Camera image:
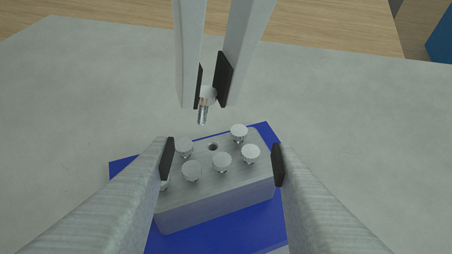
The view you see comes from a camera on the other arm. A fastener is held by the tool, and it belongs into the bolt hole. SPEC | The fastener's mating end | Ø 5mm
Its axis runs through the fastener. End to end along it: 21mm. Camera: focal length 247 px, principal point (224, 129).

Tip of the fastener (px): (201, 122)
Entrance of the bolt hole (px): (212, 146)
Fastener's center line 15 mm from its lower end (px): (204, 100)
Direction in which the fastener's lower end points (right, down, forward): [-0.18, 0.73, 0.66]
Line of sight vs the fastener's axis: 48.9°
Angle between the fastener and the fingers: 0.0°
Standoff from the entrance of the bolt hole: 33 mm
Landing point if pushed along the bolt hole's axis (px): (204, 158)

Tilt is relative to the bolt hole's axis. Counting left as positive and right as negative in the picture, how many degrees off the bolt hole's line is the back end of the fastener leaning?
-10.3°

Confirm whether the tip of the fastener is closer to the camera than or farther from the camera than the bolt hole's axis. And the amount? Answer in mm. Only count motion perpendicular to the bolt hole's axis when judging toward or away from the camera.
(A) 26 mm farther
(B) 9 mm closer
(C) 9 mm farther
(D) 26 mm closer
B

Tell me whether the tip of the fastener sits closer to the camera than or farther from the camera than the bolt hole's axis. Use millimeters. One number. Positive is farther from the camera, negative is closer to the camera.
-9

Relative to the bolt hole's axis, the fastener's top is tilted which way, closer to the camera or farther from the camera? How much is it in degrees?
3.1° farther
